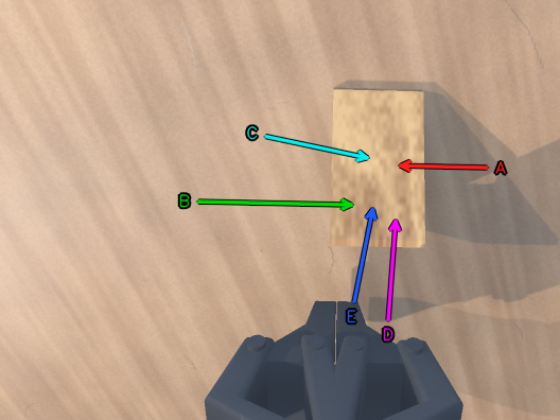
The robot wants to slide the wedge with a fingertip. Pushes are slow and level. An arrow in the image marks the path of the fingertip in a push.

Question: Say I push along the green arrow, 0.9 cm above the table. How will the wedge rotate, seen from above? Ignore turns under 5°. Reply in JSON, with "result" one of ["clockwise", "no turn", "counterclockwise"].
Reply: {"result": "counterclockwise"}
